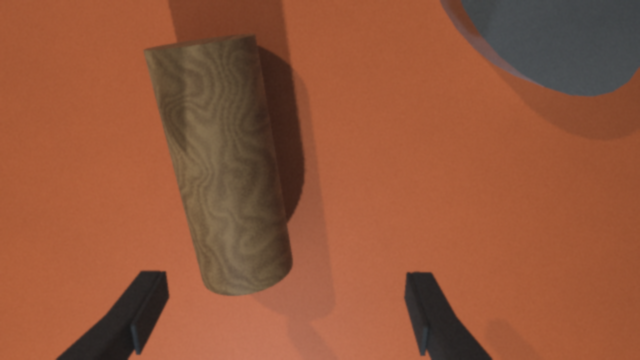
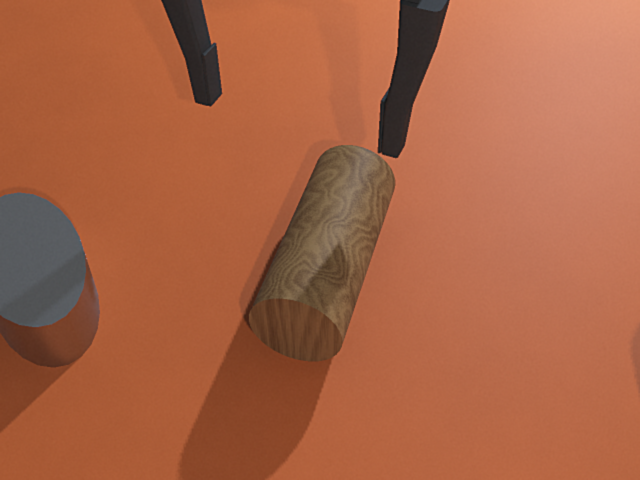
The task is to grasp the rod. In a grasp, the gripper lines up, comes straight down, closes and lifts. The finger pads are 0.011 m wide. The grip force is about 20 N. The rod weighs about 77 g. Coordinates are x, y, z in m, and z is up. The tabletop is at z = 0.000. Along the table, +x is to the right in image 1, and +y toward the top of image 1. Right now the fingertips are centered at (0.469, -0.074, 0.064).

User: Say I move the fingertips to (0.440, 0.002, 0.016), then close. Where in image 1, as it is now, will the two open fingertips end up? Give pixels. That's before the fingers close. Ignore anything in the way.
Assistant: (105, 40) and (319, 42)

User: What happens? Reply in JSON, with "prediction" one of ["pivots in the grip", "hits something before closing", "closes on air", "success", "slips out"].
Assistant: {"prediction": "success"}
